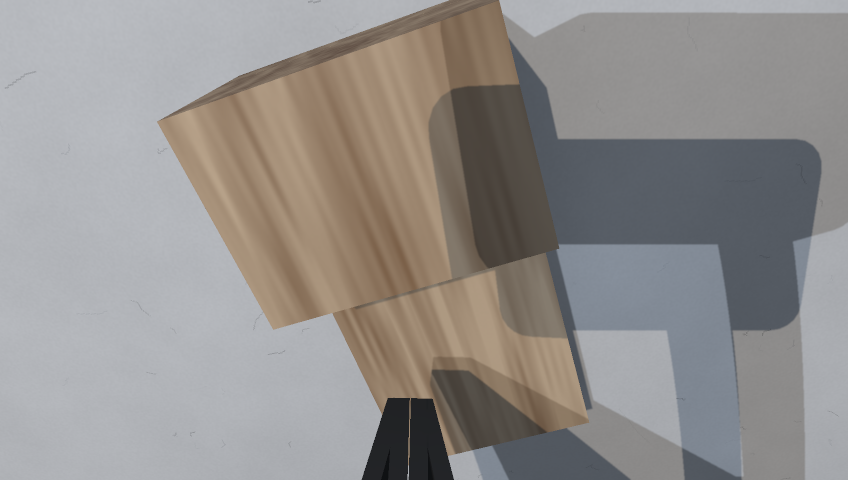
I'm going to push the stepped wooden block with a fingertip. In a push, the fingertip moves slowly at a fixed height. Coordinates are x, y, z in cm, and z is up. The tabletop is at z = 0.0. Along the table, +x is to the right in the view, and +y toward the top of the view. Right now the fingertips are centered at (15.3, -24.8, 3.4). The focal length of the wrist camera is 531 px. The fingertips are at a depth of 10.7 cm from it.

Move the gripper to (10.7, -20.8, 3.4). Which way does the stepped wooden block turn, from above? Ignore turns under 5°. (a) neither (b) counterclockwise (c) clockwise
c

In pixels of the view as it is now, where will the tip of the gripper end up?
(135, 227)

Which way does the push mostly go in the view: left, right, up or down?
left

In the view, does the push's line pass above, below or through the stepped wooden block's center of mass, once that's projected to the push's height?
Below it

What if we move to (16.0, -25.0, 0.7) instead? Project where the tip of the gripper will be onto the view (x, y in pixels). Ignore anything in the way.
(439, 334)

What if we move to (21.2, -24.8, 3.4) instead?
(701, 406)

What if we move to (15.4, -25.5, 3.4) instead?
(414, 431)
